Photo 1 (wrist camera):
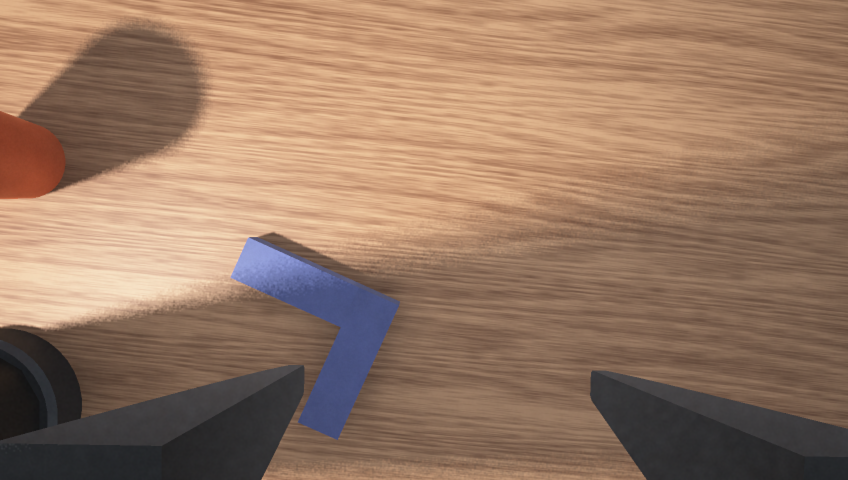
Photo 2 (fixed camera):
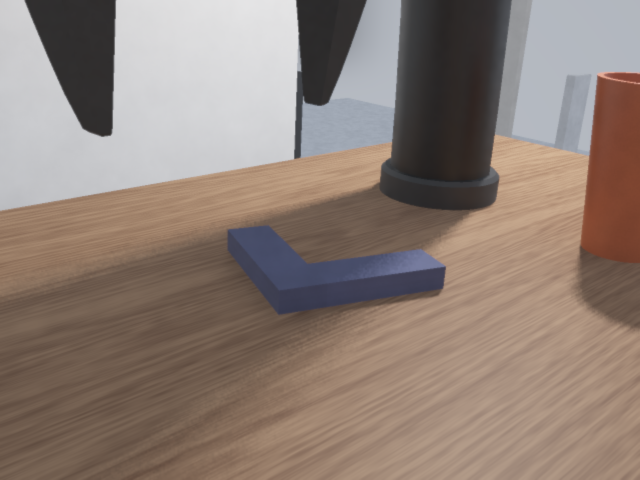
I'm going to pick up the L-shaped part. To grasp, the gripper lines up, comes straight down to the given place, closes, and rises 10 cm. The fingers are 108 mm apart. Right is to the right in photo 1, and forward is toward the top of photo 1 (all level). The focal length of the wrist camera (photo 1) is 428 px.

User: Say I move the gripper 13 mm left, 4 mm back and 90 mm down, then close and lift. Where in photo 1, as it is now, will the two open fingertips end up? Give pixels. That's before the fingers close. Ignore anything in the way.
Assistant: (323, 331) and (506, 334)

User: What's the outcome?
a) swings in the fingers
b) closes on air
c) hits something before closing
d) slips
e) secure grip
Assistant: e
